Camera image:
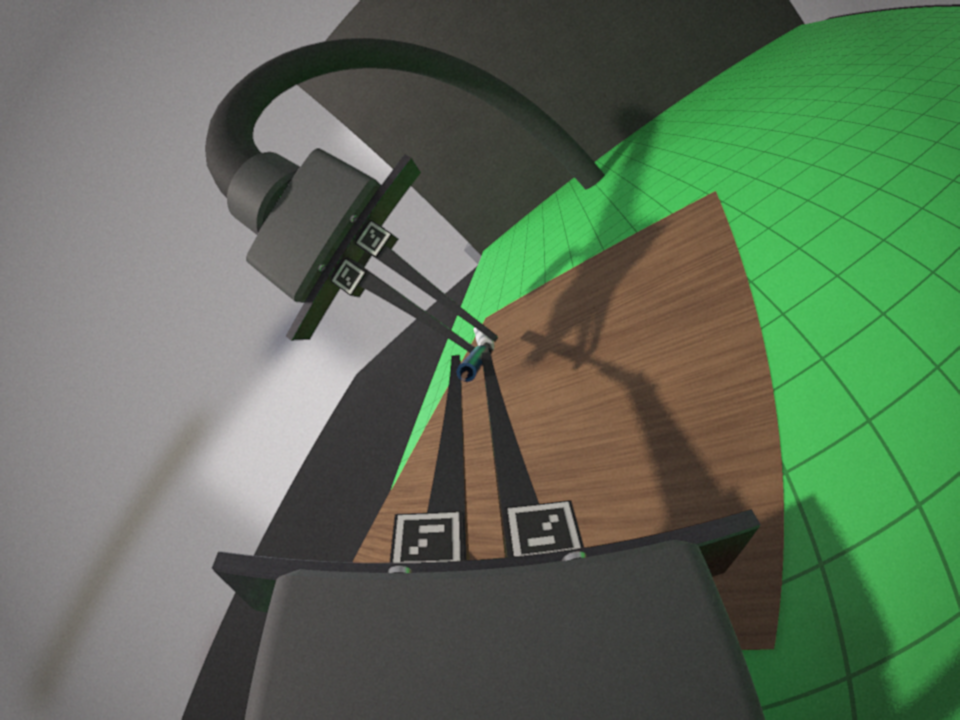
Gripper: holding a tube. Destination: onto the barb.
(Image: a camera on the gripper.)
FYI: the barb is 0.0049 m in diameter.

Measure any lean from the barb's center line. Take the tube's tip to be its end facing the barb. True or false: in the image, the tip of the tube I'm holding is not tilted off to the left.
True
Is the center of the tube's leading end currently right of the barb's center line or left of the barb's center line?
Left
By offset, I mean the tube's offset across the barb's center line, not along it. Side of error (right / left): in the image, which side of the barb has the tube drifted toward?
Left
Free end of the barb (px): (488, 351)
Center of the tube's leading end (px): (481, 352)
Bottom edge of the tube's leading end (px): (481, 359)
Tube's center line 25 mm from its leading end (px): (475, 360)
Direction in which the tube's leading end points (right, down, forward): [0.13, -0.21, 0.97]
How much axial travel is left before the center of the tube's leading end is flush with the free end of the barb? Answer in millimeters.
Unclear from nearly end-on: probably 0 to 15 mm. A look from the side would settle it.
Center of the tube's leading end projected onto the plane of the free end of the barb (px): (481, 351)
